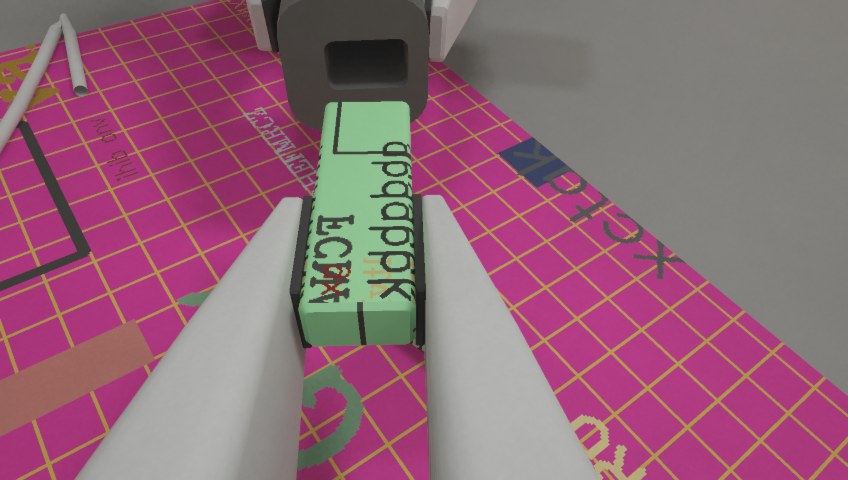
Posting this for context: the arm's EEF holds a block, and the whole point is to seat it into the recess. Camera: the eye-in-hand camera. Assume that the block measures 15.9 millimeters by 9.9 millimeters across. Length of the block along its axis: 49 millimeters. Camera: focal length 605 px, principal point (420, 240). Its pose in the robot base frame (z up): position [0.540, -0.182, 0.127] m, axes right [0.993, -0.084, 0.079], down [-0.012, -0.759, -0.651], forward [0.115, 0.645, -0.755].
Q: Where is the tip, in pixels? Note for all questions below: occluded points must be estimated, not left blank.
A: (368, 121)
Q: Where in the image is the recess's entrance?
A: (367, 65)
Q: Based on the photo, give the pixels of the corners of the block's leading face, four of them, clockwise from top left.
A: (329, 103), (404, 102), (405, 137), (333, 138)
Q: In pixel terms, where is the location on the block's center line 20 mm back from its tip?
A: (365, 190)
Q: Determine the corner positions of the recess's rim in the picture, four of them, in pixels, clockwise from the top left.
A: (322, 41), (408, 38), (408, 86), (328, 90)
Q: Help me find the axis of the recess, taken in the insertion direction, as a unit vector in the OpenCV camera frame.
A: [-0.09, -0.71, 0.70]
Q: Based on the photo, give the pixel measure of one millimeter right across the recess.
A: 4.8
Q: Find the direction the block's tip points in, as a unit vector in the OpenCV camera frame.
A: [-0.03, -0.73, 0.69]
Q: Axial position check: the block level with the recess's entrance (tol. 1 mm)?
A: No
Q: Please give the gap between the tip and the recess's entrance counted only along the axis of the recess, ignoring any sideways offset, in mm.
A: 15
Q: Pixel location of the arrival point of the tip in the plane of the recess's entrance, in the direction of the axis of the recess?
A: (366, 79)
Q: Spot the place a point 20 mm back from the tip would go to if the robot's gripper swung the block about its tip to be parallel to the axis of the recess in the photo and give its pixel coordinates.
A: (371, 188)
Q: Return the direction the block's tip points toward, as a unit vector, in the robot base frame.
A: [0.06, 1.00, -0.05]
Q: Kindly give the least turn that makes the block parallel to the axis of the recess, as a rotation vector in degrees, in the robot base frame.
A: [-1, 0, 3]
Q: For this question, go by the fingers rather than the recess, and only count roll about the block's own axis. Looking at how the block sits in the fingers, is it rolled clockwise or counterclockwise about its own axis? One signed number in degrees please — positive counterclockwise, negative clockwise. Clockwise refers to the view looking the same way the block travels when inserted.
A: 0
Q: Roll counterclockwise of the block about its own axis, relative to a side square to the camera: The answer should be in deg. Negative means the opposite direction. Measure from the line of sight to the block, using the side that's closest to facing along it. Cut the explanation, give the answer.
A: +5
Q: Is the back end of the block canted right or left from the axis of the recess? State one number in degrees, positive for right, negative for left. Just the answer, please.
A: -3
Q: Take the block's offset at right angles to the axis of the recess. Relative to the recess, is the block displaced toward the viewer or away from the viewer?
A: Away from the viewer
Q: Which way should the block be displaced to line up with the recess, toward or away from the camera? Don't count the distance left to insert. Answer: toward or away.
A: toward
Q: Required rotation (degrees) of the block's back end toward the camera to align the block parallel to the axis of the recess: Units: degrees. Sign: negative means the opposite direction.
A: +1
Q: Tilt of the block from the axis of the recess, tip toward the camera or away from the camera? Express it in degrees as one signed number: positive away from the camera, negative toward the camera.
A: -1
